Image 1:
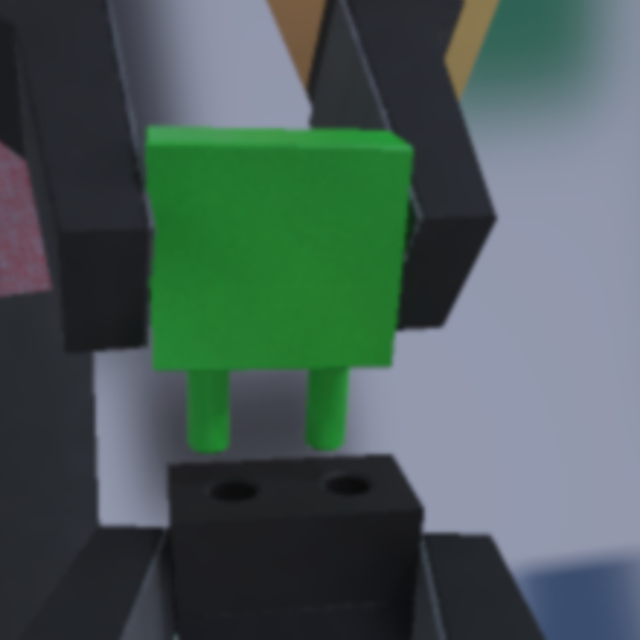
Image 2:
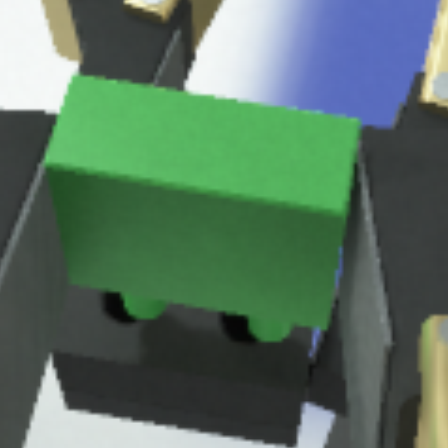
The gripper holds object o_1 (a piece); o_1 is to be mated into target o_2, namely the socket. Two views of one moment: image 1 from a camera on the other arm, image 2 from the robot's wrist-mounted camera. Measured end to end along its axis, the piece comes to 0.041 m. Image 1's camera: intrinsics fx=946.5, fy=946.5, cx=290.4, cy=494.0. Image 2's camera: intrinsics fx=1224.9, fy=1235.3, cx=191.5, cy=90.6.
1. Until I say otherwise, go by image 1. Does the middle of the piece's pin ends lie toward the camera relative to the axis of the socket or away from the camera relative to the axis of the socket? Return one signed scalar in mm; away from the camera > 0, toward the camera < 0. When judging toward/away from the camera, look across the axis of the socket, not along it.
2
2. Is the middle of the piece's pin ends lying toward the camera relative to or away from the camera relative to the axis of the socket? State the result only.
away
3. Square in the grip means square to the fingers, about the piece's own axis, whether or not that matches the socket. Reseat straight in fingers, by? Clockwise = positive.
-8°
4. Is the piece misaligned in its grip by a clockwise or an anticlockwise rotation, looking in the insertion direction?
Clockwise
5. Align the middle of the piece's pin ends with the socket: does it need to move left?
no
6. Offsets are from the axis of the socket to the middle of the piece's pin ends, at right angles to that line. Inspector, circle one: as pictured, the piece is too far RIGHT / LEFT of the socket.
Left
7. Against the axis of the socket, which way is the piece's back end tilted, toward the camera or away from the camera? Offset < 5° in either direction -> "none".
none
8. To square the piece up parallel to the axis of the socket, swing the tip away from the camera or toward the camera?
toward
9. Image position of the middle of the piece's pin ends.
(267, 445)
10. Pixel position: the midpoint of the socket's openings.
(290, 485)
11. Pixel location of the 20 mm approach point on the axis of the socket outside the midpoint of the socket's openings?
(294, 348)
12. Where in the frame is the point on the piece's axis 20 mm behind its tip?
(271, 305)
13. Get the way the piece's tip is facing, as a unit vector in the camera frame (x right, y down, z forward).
[-0.04, 0.87, 0.49]
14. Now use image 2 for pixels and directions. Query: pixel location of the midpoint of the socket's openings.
(187, 307)
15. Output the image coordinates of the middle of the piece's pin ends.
(207, 311)
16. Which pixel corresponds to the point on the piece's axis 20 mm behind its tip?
(205, 237)
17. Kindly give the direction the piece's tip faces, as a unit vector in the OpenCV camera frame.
[0.02, 0.57, 0.82]
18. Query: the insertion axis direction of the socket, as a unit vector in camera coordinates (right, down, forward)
[0.02, 0.54, 0.84]
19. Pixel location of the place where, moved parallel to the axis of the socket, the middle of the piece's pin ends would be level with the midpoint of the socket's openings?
(207, 327)
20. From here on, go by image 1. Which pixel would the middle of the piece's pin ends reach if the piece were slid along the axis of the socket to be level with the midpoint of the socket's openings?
(266, 479)
